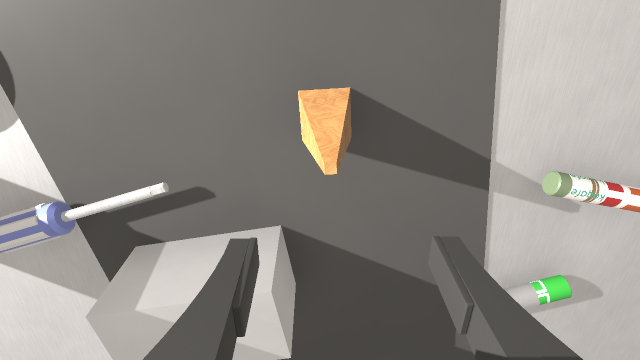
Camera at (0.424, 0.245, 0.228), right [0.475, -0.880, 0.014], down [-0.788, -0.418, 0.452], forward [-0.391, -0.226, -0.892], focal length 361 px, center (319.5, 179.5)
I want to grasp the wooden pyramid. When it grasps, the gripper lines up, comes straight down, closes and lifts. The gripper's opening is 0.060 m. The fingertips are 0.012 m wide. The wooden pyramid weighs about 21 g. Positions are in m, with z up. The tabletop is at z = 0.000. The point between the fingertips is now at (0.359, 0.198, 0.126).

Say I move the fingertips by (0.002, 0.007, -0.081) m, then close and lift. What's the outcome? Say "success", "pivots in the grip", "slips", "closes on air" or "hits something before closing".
success

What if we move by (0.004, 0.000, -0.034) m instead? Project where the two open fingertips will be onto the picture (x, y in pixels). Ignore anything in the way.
(273, 194) and (412, 193)

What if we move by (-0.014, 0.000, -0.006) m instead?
(245, 267) and (403, 265)
